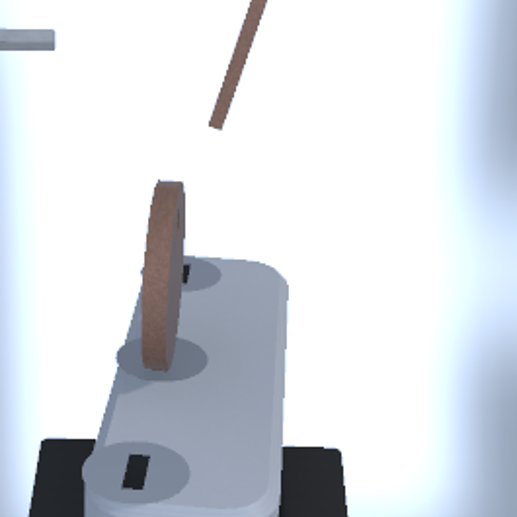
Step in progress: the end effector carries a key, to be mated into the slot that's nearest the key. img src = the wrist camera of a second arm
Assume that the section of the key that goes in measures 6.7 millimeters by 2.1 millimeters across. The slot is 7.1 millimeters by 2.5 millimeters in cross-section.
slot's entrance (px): (181, 273)
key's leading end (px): (214, 127)
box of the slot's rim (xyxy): [170, 263, 190, 283]
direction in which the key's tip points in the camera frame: [-0.33, 0.86, 0.38]
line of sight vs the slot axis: 65°
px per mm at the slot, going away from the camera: 2.7
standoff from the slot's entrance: 23 mm
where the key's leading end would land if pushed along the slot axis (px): (206, 272)
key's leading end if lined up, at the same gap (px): (186, 128)
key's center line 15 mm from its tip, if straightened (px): (220, 20)
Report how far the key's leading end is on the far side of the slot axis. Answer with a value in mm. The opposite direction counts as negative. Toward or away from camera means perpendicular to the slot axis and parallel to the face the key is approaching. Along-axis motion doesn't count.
1
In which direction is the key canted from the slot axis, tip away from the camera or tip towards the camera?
towards
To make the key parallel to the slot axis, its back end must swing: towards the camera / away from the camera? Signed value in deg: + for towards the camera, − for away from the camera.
11
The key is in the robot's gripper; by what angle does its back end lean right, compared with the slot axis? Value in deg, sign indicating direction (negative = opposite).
17
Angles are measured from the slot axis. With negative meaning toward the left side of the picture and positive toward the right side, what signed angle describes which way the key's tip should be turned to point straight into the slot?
+17°
